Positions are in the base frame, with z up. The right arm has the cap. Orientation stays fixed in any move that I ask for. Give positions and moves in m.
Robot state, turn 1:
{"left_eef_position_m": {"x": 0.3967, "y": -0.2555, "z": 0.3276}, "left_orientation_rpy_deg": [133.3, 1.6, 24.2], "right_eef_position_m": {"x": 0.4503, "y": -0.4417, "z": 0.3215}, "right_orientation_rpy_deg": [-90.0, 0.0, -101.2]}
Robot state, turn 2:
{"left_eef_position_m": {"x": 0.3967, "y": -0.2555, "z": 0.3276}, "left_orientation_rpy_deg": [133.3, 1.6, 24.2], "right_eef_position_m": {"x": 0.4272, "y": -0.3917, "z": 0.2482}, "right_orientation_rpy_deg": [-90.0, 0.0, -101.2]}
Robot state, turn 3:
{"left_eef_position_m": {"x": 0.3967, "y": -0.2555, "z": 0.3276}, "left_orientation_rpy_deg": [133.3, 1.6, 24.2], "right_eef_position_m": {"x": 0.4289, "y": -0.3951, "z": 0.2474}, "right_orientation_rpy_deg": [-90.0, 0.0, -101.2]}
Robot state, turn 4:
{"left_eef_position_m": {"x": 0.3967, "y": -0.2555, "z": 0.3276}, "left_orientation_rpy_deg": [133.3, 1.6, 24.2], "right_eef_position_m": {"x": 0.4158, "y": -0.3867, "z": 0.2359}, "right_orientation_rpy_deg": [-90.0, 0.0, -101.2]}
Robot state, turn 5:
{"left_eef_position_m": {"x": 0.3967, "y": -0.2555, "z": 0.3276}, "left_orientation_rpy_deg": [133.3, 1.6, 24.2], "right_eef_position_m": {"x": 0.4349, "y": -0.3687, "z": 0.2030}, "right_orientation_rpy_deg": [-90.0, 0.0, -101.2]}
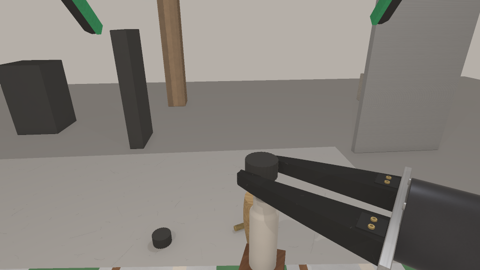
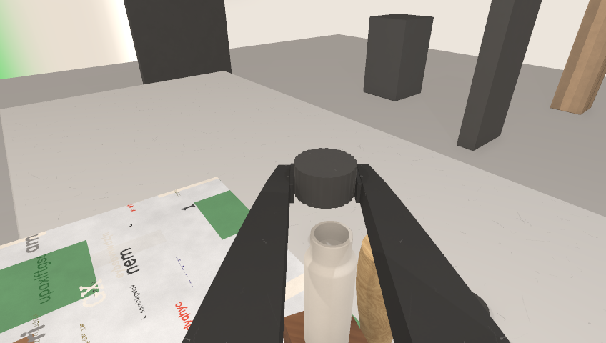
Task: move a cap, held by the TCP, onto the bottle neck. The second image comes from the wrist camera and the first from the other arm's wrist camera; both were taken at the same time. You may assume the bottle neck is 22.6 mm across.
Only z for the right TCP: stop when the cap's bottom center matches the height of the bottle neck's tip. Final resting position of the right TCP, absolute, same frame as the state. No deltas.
{"x": 0.4349, "y": -0.3687, "z": 0.1779}
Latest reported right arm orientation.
[-90.0, 0.0, -101.2]
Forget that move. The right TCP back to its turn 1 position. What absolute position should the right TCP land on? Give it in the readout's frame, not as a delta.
{"x": 0.4503, "y": -0.4417, "z": 0.3215}
